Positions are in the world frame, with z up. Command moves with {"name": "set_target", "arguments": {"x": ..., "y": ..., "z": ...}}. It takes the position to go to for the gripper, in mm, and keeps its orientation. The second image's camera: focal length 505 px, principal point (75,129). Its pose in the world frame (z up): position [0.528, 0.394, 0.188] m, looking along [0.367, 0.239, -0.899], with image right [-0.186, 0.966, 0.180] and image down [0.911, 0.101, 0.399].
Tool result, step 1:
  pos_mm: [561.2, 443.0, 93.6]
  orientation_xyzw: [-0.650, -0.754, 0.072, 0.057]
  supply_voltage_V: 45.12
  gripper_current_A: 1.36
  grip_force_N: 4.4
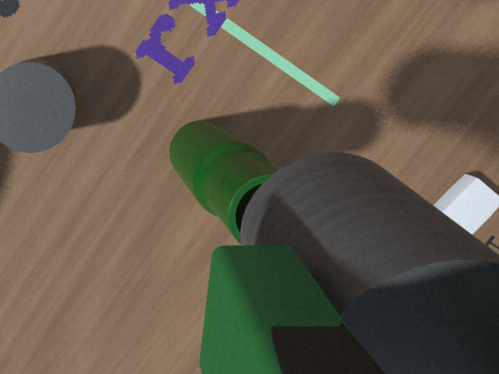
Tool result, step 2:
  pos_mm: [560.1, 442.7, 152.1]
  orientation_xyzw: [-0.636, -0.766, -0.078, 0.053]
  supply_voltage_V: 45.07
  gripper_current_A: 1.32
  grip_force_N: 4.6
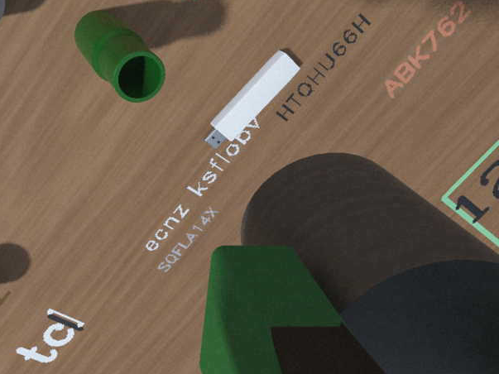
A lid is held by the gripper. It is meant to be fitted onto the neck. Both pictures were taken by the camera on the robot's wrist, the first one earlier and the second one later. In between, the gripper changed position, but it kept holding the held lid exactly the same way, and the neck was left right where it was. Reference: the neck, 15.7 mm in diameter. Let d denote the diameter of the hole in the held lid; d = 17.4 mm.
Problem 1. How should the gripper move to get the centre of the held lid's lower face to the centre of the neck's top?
{"name": "set_target", "arguments": {"x": 565.0, "y": 443.1, "z": 69.7}}
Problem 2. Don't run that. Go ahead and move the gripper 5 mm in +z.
{"name": "set_target", "arguments": {"x": 560.1, "y": 442.7, "z": 157.1}}
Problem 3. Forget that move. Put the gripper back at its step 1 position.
{"name": "set_target", "arguments": {"x": 561.2, "y": 443.0, "z": 93.6}}
